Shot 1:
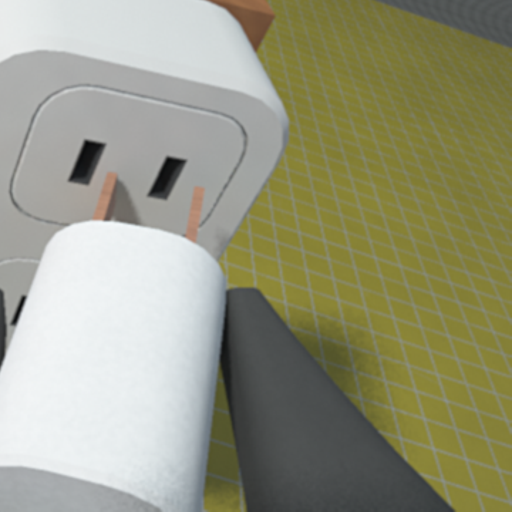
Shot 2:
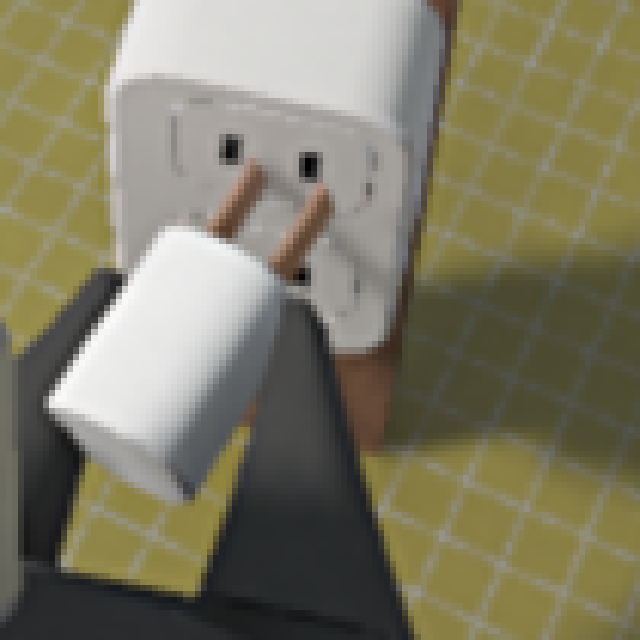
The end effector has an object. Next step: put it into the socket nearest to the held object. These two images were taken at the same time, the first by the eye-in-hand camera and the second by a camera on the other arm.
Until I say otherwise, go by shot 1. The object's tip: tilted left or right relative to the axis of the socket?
Right

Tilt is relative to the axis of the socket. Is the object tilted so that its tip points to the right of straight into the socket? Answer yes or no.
yes

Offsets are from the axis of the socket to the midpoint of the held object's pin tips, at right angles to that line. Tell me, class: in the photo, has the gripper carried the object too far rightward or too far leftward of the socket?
It has carried it too far rightward.

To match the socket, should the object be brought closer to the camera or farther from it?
Closer

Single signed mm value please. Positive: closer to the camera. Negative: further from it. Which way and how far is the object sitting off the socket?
-3.6

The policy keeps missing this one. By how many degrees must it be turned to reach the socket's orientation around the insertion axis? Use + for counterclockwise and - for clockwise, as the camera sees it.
-17°

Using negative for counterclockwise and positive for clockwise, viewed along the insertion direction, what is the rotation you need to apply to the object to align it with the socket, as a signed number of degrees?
+17°
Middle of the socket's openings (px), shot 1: [127, 170]
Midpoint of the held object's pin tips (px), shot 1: [154, 193]
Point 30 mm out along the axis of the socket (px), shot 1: [163, 332]
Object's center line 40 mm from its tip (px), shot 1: [96, 434]
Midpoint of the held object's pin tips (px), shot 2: [294, 182]
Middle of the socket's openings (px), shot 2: [270, 158]
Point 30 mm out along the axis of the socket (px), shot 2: [223, 324]
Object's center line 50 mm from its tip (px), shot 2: [120, 451]
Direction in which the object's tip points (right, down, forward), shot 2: [0.52, -0.73, 0.45]
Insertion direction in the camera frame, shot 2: [0.24, -0.75, 0.62]
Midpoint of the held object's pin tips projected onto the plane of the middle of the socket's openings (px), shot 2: [298, 169]
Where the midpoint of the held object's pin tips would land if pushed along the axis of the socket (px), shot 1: [151, 183]

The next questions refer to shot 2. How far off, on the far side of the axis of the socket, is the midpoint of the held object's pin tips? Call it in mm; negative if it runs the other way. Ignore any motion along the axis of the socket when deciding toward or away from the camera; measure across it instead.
+0.9
